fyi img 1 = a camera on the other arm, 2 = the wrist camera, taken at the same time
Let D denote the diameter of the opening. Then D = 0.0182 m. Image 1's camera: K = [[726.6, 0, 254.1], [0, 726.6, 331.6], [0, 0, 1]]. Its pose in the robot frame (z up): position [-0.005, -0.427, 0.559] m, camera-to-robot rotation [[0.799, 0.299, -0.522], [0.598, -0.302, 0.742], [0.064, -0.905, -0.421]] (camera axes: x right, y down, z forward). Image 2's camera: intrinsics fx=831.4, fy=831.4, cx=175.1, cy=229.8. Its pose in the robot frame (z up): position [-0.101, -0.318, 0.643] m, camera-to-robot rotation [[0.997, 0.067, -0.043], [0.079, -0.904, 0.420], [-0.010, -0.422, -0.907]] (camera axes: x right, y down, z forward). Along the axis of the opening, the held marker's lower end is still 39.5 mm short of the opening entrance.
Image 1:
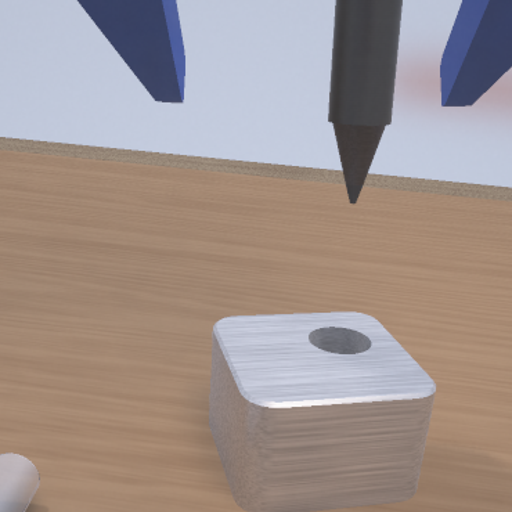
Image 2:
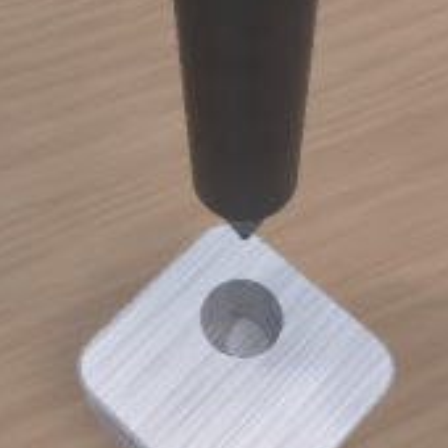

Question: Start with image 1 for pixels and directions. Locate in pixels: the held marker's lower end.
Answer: [352, 203]
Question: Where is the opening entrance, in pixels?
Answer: [339, 340]
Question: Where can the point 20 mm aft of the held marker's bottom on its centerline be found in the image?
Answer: [359, 125]
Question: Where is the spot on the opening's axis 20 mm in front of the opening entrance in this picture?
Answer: [348, 274]
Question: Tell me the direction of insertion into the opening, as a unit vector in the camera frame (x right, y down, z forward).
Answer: [-0.06, 0.90, 0.42]
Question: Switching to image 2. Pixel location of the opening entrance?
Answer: [241, 317]
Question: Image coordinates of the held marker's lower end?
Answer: [244, 236]
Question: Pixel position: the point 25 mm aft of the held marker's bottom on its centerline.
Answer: [244, 161]
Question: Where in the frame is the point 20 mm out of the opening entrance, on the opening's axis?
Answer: [247, 284]
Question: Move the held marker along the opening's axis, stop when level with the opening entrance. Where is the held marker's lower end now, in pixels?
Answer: [232, 311]
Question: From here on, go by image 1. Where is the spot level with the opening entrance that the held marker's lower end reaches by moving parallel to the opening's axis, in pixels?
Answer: [336, 336]
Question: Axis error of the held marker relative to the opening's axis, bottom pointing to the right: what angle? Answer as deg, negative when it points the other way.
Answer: 2
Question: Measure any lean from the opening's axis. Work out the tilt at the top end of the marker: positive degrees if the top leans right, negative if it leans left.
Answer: -2°
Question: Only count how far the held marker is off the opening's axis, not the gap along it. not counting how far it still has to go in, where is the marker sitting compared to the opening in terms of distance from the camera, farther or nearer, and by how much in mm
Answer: farther, 2.1 mm
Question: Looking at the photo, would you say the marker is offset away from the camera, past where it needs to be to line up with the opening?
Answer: Yes
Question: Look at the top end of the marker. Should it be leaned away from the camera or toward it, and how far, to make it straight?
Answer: Toward the camera, 3 degrees
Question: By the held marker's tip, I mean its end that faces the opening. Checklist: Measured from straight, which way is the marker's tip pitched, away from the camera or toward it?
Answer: The tip is pitched 3° toward the camera.
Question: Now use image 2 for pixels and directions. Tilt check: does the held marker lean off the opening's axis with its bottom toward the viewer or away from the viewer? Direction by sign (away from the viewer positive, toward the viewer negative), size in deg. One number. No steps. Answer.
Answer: -1
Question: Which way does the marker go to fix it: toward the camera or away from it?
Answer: Toward the camera, 1.1 mm.
